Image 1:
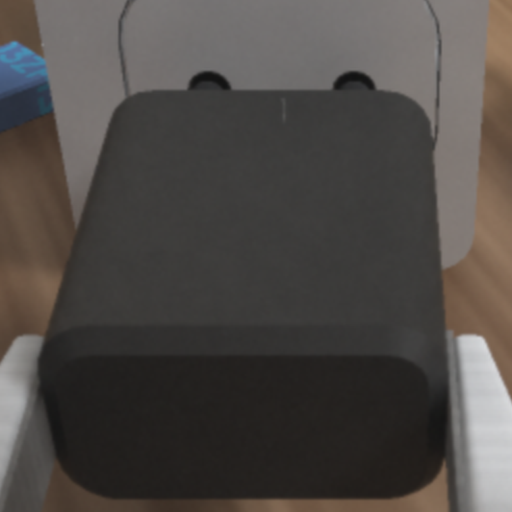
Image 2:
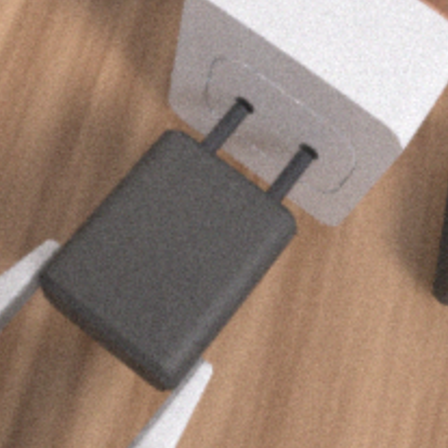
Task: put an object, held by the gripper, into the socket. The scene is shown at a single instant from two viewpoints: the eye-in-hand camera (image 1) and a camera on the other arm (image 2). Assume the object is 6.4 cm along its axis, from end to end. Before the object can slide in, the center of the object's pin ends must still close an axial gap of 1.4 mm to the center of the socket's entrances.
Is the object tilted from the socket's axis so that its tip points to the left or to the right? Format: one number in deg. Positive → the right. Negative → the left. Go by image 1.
0
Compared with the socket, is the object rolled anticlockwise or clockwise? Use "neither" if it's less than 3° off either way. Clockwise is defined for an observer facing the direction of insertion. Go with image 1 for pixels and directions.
neither
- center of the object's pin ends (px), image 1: (281, 94)
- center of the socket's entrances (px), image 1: (282, 91)
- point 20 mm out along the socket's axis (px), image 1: (273, 172)
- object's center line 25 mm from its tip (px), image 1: (270, 200)
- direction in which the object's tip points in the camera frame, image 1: [0.00, -0.66, 0.75]
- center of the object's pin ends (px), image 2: (273, 131)
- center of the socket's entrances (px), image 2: (276, 128)
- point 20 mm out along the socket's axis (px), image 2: (227, 188)
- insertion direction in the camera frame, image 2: [0.64, -0.72, 0.29]
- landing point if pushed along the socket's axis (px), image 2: (276, 127)
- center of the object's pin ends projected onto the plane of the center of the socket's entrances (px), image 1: (282, 89)
